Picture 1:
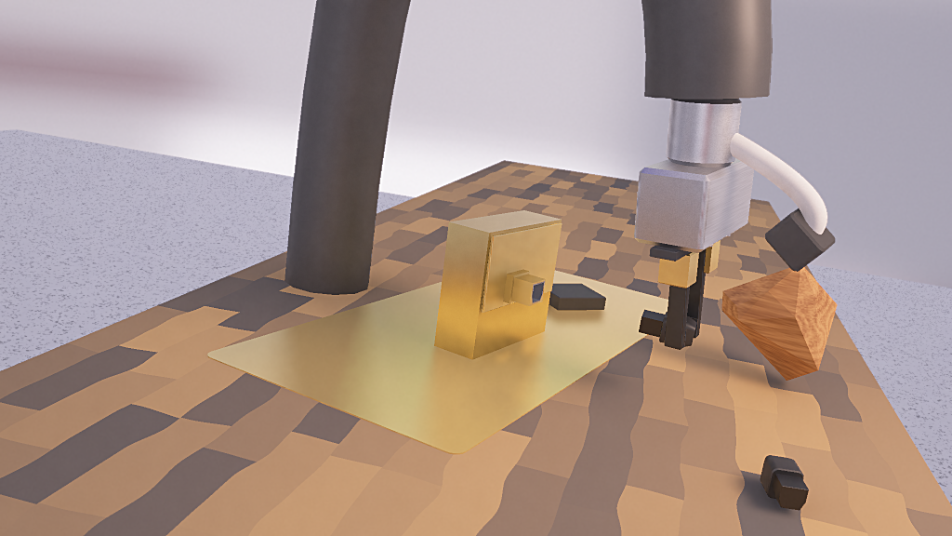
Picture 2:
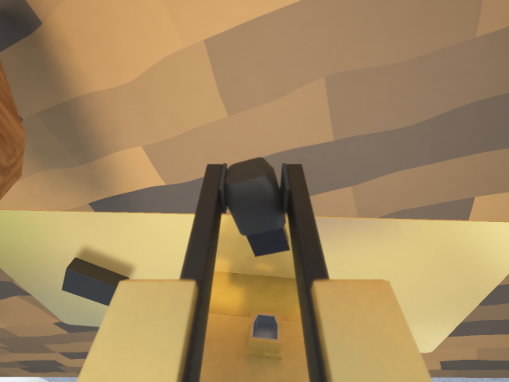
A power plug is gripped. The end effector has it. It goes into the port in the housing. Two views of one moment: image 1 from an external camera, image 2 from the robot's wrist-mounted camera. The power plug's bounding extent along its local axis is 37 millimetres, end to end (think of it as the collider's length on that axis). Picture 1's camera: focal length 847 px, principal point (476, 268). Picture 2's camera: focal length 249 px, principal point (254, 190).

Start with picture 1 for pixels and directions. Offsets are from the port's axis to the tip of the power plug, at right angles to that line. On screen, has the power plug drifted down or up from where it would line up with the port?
Up

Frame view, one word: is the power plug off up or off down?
up

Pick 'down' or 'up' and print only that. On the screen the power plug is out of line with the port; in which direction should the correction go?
down

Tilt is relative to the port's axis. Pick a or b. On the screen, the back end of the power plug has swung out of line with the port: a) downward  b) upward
b

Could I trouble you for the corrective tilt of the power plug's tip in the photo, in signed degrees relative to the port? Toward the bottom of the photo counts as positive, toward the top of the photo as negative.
-3°

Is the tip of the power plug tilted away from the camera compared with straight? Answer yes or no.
no
